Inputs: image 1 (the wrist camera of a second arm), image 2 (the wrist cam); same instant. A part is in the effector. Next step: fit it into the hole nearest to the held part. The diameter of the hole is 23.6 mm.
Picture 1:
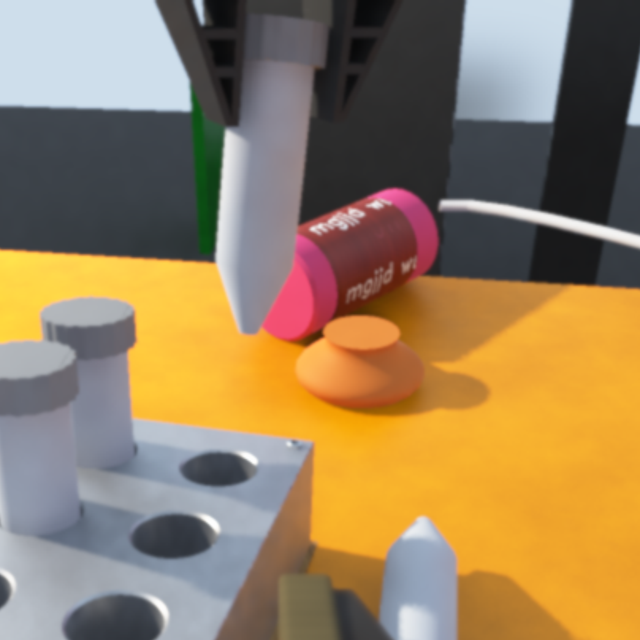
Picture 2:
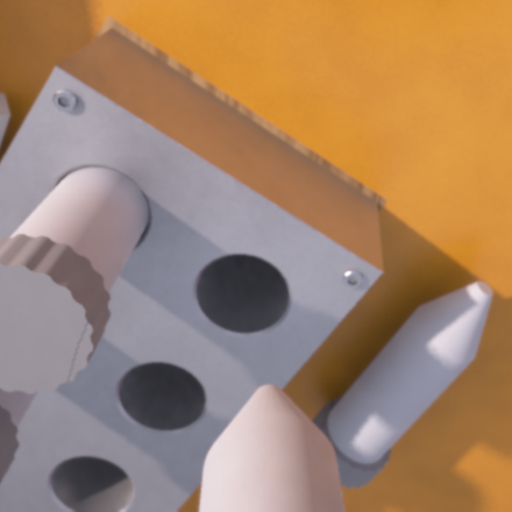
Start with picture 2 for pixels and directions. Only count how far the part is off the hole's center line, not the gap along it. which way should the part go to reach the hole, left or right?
left
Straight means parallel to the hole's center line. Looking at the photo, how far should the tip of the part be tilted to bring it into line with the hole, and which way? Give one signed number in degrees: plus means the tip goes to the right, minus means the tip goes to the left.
6°
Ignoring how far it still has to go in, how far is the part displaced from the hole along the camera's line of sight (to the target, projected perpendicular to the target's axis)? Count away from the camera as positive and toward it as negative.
-6.5 mm
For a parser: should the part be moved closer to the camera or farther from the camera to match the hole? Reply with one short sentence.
It should be moved farther from the camera.
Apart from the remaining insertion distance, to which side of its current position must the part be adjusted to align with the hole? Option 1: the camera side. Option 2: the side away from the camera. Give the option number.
2
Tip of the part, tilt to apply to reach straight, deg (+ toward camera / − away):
6°
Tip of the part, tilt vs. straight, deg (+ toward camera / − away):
-6°
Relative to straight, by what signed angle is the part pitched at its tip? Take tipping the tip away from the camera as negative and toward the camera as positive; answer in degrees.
-6°
